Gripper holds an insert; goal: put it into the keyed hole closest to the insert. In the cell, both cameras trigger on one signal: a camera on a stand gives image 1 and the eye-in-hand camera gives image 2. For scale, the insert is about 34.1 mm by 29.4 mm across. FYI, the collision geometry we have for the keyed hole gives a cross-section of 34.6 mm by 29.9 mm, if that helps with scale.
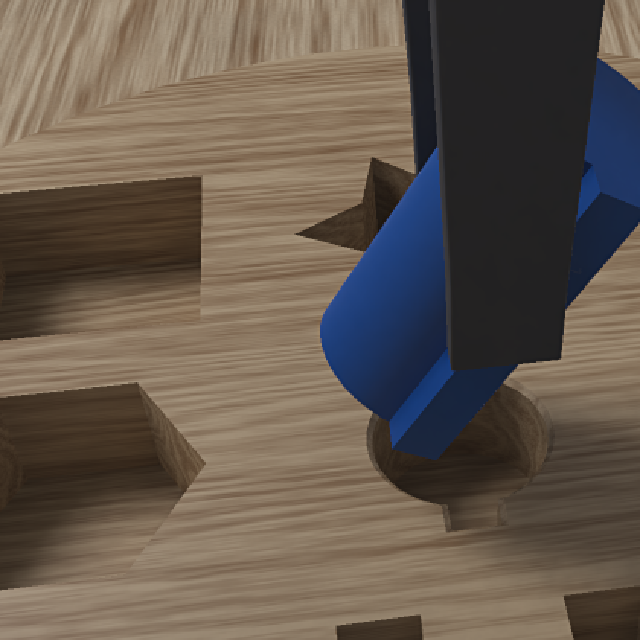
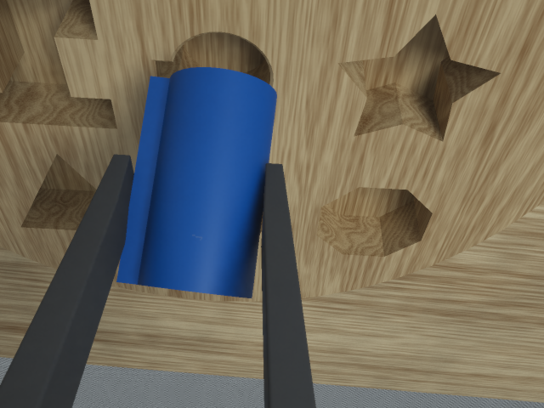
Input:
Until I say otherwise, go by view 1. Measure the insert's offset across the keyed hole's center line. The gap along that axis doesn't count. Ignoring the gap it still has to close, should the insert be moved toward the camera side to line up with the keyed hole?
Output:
Yes
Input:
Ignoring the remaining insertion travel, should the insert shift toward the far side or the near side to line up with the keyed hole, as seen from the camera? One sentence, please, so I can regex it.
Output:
It should shift toward the near side.
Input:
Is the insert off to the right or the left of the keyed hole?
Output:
It's off to the left.
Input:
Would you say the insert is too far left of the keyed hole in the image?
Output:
Yes
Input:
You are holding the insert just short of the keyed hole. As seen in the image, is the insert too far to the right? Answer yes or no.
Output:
No
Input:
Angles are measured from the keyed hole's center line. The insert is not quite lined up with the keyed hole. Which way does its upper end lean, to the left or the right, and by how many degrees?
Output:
To the right, 31.2°
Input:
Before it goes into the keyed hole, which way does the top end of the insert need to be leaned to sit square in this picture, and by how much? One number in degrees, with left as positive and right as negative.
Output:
31.2°
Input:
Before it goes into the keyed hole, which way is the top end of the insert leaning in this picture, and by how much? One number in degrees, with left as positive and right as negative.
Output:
-31.2°
